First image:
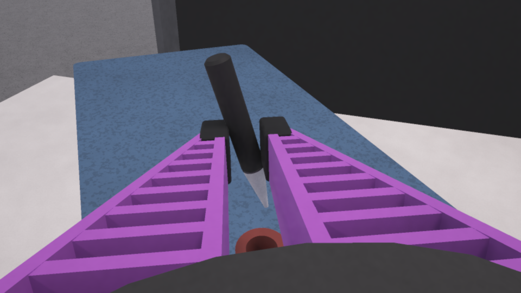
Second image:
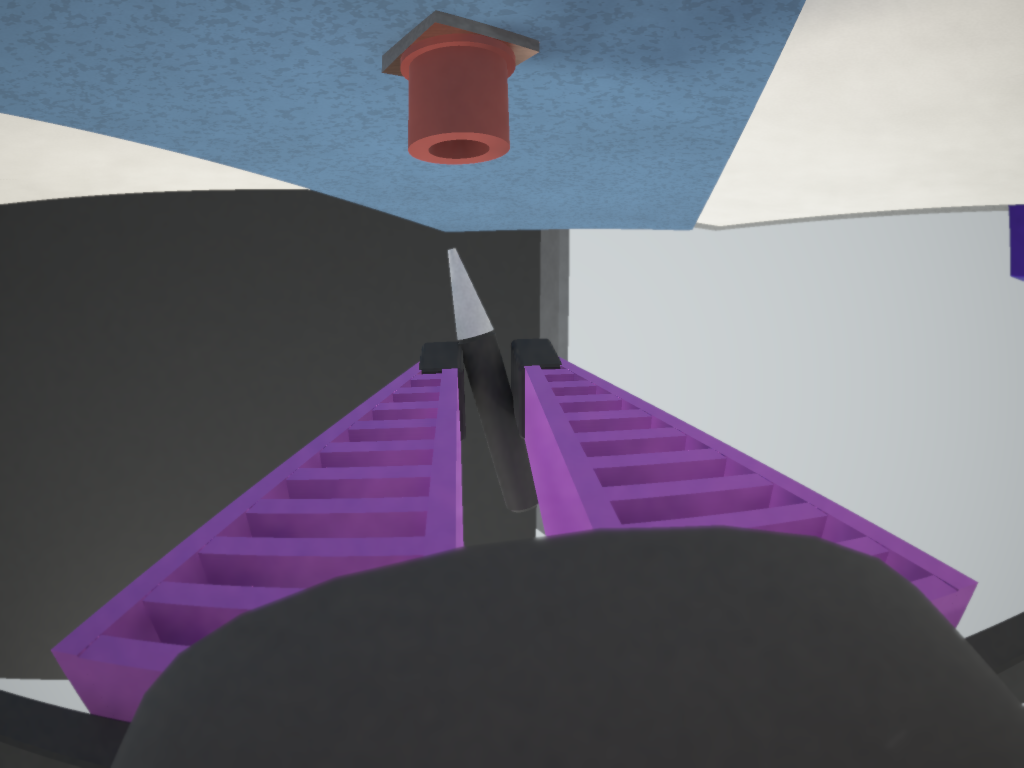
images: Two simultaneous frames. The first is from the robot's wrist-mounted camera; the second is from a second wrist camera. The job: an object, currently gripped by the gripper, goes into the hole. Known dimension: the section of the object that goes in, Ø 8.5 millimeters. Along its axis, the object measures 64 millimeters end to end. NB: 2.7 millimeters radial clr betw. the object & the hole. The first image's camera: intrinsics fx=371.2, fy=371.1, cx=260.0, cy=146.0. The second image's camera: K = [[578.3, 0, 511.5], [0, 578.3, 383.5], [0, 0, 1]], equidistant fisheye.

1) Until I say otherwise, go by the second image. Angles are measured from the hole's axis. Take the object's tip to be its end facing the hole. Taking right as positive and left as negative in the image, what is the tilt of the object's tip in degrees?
-14.0°
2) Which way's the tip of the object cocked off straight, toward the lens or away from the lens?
Toward
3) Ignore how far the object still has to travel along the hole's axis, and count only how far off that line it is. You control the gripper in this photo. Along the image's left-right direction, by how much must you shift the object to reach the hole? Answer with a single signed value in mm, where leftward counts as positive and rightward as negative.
-2.1 mm
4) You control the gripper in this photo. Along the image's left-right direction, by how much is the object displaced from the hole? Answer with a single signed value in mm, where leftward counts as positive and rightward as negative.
+2.1 mm
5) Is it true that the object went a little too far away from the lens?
Yes
